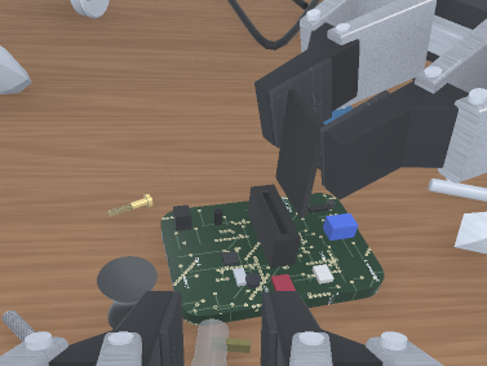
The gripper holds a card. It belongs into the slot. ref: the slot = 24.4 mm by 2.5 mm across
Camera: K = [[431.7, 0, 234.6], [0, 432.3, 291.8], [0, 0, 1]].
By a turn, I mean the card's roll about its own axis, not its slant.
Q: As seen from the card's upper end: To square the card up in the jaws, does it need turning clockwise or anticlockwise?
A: anticlockwise
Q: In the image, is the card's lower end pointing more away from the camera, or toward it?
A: away
